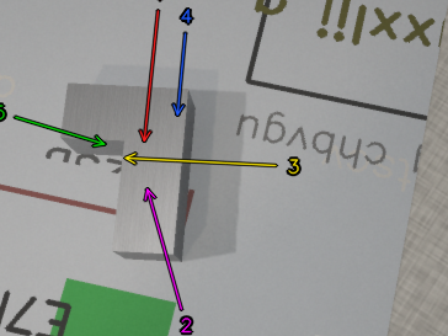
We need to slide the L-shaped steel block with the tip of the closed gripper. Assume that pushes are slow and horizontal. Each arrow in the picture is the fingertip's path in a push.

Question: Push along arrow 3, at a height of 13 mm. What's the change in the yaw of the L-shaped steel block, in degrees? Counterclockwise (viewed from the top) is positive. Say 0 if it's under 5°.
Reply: 0
